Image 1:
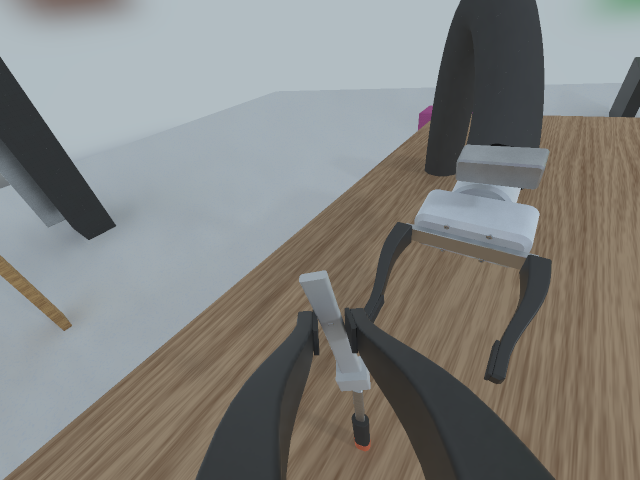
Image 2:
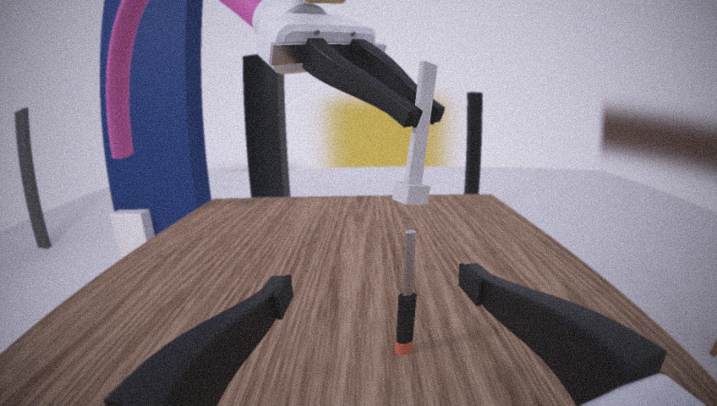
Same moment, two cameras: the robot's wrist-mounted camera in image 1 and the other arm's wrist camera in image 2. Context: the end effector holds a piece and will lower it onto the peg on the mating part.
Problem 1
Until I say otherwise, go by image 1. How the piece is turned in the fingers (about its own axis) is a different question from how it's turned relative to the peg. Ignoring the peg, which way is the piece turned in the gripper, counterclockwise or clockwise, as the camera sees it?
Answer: It's turned clockwise in the gripper.
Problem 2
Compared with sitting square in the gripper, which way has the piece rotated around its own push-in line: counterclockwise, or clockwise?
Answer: It has rotated clockwise, by 7 degrees.
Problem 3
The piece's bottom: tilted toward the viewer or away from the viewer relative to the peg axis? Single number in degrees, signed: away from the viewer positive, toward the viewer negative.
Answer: -2
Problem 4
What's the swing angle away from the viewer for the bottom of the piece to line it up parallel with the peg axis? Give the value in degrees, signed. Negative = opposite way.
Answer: 2
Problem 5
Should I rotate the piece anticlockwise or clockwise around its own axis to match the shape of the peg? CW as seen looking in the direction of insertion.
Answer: Clockwise
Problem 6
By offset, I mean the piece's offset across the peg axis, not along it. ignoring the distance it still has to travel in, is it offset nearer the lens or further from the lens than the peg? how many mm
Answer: nearer the lens, 2.3 mm
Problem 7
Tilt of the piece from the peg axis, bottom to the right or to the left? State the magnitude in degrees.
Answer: Right, 9°
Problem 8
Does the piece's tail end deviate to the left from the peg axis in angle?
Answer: Yes
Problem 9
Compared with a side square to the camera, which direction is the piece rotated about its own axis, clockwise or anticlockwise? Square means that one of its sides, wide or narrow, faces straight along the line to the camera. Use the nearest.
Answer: Clockwise
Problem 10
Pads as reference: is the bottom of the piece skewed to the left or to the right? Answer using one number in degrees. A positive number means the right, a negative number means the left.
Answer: 14
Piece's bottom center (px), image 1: (355, 378)
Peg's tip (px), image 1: (357, 388)
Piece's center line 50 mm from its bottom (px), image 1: (333, 327)
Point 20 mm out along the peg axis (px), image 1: (355, 373)
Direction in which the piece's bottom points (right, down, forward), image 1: [0.29, 0.77, 0.56]
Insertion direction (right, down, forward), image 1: [0.14, 0.78, 0.61]
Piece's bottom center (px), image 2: (409, 202)
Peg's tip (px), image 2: (410, 230)
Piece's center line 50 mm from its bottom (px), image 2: (421, 120)
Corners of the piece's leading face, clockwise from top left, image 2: (391, 199), (412, 199), (428, 204), (406, 205)
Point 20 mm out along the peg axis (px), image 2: (411, 199)
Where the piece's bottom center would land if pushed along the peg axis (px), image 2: (409, 229)
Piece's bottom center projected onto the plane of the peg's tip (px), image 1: (356, 392)
